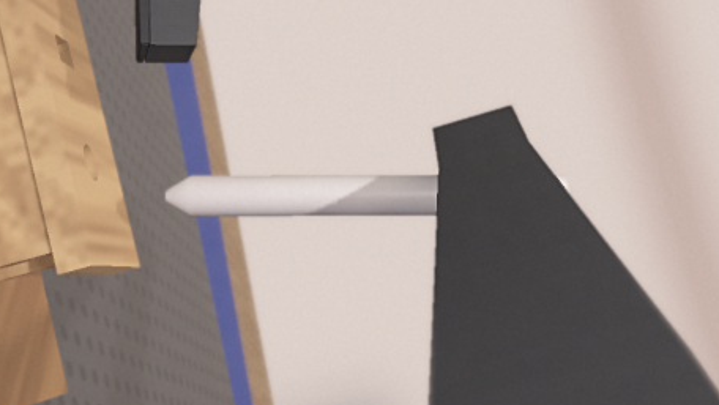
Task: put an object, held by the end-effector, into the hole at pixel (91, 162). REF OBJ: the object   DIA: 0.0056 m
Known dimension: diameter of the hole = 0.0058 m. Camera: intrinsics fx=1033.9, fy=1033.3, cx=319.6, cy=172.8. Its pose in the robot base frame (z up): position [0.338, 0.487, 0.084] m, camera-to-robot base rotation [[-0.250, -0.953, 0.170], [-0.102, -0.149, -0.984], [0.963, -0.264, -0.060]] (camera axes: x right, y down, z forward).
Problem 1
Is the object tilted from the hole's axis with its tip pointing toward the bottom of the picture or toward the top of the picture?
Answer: Up

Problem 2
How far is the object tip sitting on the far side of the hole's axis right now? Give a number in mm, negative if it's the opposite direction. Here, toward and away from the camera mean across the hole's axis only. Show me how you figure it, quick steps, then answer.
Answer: Tip at [166, 196], hole at [91, 162]
Gap along the axis ≈ 13.7 mm
Pushed straight in, it lands at [71, 222]
Its miss has a component of 35.0 px nearer to the camera
Scale that way ≈ 1.96 px/mm
Offset = 35.0 / 1.96 = 17.9 mm
Answer: -17.9

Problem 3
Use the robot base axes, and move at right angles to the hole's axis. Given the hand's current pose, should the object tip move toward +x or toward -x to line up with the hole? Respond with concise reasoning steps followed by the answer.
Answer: Move toward the bottom of the picture ≈ -7.6 mm, along [-0.98, -0.21, 0.00]
Move further from the camera ≈ 17.9 mm, along [0.21, -0.98, 0.00]
x: -7.6 × -0.98 + 17.9 × 0.21 = 11.2 mm
Answer: +x

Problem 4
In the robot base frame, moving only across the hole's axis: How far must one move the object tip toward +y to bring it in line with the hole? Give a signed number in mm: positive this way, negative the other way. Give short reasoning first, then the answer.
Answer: Move toward the bottom of the picture ≈ -7.6 mm, along [-0.98, -0.21, 0.00]
Move further from the camera ≈ 17.9 mm, along [0.21, -0.98, 0.00]
y: -7.6 × -0.21 + 17.9 × -0.98 = -15.9 mm
Answer: -15.9

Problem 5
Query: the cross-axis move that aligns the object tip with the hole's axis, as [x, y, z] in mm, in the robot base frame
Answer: [11.3, -15.8, 0.0]

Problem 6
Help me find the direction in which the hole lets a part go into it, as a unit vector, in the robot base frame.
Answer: [0.00, 0.00, -1.00]

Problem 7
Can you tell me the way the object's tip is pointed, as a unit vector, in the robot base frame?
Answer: [0.25, 0.09, -0.96]

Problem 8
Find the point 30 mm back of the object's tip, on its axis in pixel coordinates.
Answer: [386, 195]

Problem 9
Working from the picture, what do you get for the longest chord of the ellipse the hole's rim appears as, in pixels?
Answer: 38 px

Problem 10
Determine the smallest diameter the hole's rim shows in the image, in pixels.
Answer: 10 px

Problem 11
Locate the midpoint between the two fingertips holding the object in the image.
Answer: [491, 183]

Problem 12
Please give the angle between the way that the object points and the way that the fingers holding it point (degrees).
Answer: 91°

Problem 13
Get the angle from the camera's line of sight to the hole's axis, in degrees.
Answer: 75°

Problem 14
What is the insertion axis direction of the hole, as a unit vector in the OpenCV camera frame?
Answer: [-0.96, 0.26, 0.06]

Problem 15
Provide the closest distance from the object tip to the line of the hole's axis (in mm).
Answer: 19.4 mm
